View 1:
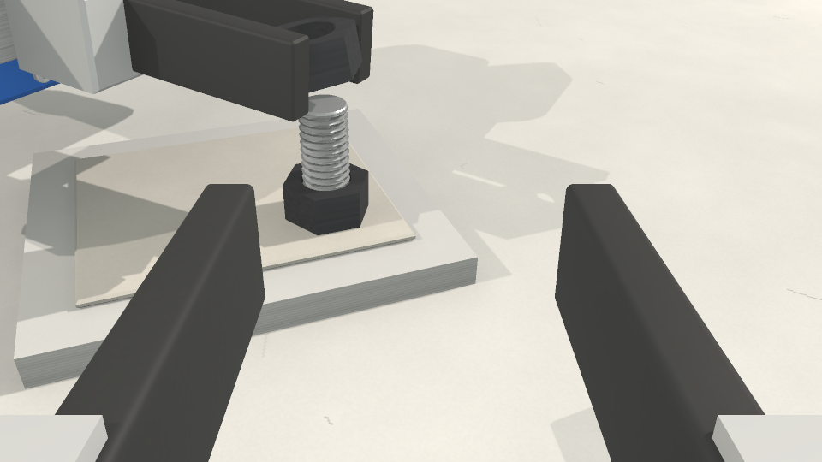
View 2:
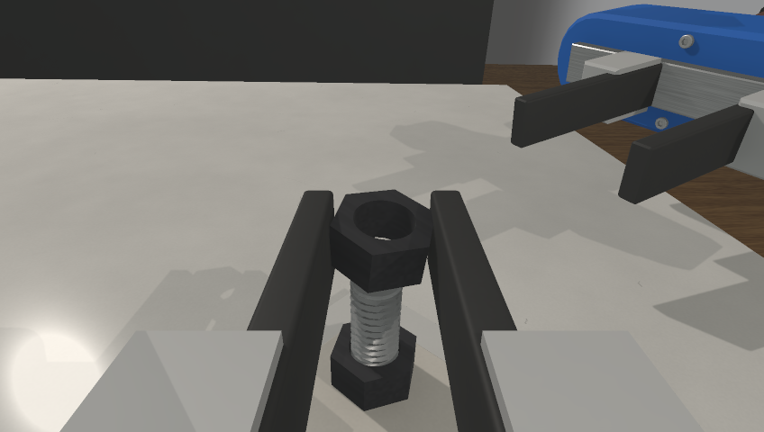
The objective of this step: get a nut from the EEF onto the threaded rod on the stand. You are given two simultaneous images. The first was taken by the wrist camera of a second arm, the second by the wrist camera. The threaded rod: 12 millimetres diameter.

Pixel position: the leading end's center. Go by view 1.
(317, 74)
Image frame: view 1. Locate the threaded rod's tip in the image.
(322, 103)
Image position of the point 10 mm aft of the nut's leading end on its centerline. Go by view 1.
(307, 32)
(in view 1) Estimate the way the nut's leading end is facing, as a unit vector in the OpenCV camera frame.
[0.14, 0.83, 0.54]
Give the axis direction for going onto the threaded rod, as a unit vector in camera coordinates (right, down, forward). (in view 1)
[-0.02, 0.84, 0.55]
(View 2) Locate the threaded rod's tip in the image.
(376, 280)
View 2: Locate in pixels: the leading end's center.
(379, 256)
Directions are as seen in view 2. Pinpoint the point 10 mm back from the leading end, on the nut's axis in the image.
(384, 219)
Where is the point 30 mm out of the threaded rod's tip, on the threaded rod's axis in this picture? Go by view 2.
(380, 153)
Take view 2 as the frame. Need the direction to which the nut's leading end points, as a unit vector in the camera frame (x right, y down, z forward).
[-0.10, 0.79, 0.60]
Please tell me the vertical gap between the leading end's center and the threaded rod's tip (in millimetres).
7.1 mm
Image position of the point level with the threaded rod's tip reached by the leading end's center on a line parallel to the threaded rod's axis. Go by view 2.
(378, 283)
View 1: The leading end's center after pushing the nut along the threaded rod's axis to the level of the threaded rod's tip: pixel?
(318, 103)
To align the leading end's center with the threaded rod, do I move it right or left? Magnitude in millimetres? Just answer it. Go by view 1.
Right, 0.9 mm
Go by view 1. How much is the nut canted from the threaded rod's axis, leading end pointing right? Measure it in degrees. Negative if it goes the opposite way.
9
